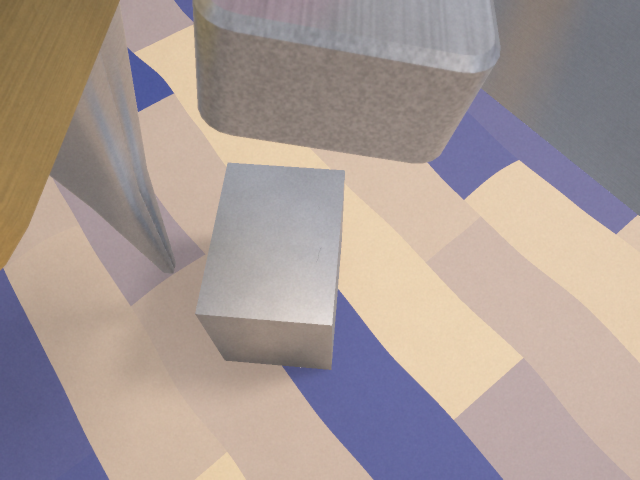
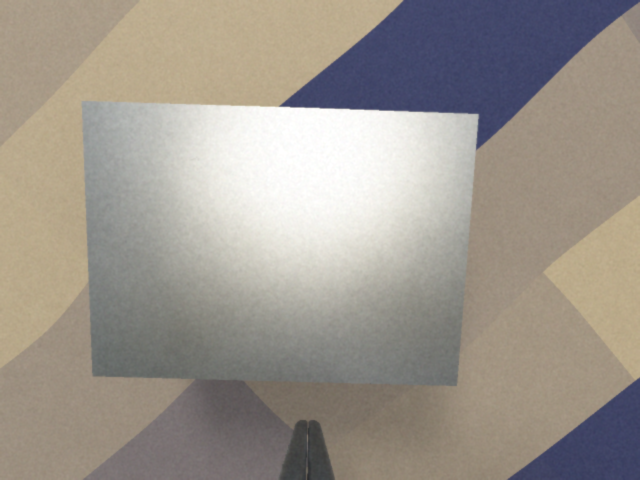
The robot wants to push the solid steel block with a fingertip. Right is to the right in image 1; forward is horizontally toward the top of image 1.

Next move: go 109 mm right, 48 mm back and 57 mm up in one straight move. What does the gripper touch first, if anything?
The solid steel block
